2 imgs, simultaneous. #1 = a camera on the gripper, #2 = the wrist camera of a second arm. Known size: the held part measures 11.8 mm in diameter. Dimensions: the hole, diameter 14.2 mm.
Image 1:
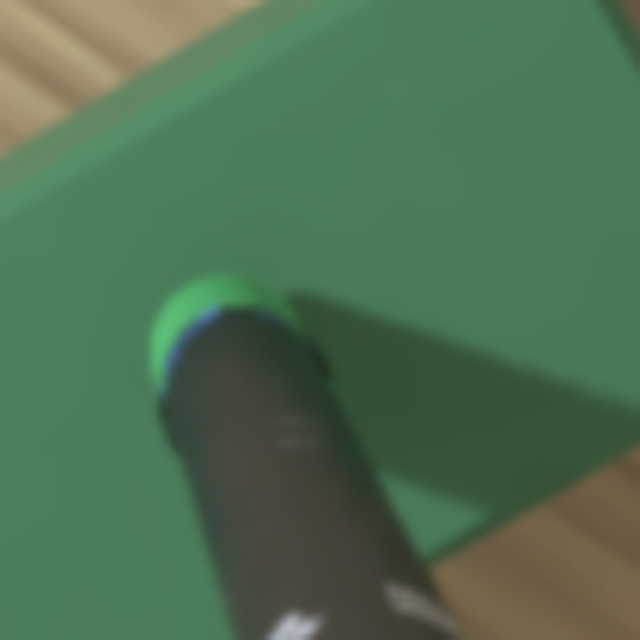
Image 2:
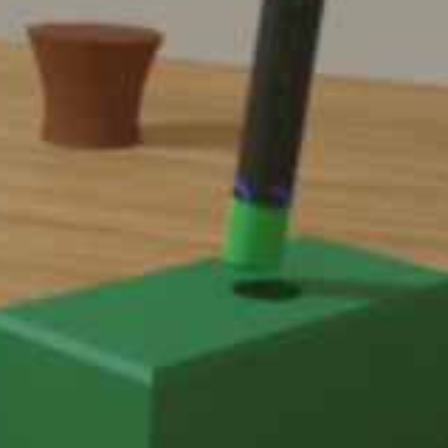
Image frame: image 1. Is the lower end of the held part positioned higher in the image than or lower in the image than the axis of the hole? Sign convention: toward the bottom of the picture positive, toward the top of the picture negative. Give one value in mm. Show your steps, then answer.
Leading end at (225, 347), hole at (247, 402)
Gap along the axis ≈ 3.7 mm
Pushed straight in, it lands at (225, 339)
Its miss has a component of 62.8 px toward the top of the picture
Scale that way ≈ 12.43 px/mm
Offset = 62.8 / 12.43 = 5.1 mm
Answer: -5.1
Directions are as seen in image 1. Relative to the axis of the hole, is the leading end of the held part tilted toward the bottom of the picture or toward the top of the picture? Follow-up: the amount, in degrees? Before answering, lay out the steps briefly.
Leading end at (225, 347)
50 mm back along its center line: (286, 497)
If it were straight, that would be at (218, 478)
The difference has a component of 19.1 px toward the bottom of the picture
At about 15.35 px/mm, that's 19.1 / 15.35 = 1.2 mm
Its tail end leans asin(1.2 / 50) = 1° that way, so its leading end points toward the top of the picture
Answer: 1° up
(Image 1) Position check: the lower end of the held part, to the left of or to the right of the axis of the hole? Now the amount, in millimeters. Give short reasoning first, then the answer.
Leading end at (225, 347), hole at (247, 402)
Gap along the axis ≈ 3.7 mm
Pushed straight in, it lands at (225, 339)
Its miss has a component of 21.9 px to the left
Scale that way ≈ 12.54 px/mm
Offset = 21.9 / 12.54 = 1.7 mm
Answer: 1.7 mm left
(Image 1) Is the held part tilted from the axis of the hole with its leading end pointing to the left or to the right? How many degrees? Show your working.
Leading end at (225, 347)
50 mm back along its center line: (286, 497)
If it were straight, that would be at (218, 478)
The difference has a component of 68.1 px to the right
At about 15.52 px/mm, that's 68.1 / 15.52 = 4.4 mm
Its tail end leans asin(4.4 / 50) = 5° that way, so its leading end points to the left
Answer: 5° left
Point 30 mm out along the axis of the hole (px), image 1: (246, 480)
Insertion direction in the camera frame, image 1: [0.00, -0.06, 1.00]
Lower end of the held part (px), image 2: (251, 264)
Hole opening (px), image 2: (267, 290)
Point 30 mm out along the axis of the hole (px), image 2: (277, 136)
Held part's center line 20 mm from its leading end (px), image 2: (267, 164)
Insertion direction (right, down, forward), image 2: [-0.05, 0.97, 0.22]
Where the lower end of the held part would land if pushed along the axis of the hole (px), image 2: (250, 282)
